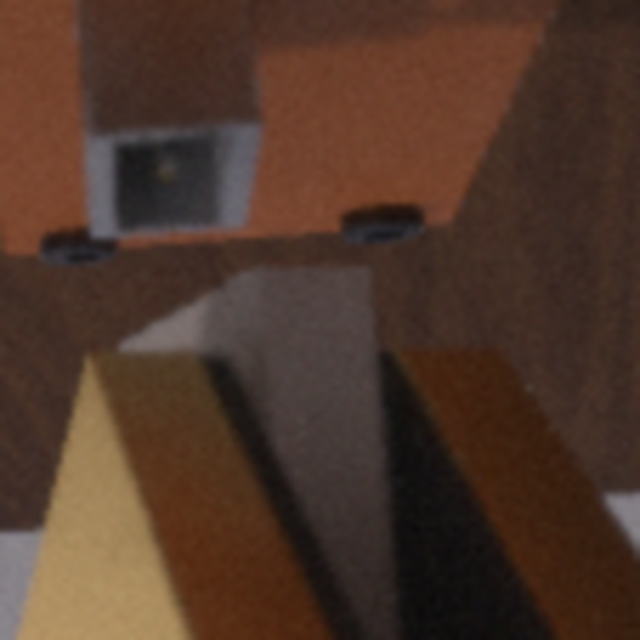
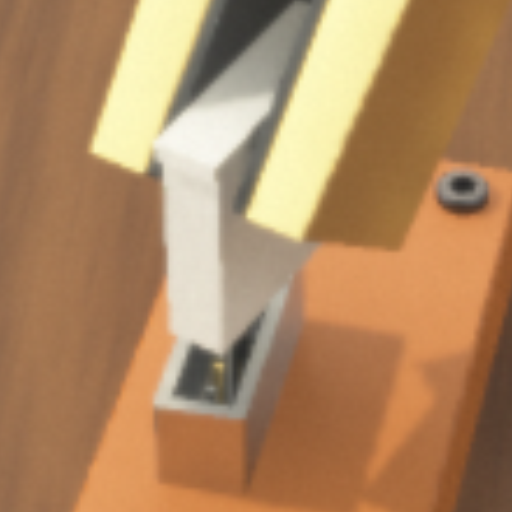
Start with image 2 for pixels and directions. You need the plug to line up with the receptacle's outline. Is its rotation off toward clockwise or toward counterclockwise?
It's off toward clockwise.

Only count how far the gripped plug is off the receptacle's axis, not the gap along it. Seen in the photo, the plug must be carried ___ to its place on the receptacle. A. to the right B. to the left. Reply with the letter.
B

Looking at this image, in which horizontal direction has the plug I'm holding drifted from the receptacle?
To the right.

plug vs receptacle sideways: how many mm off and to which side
2.8 mm, right
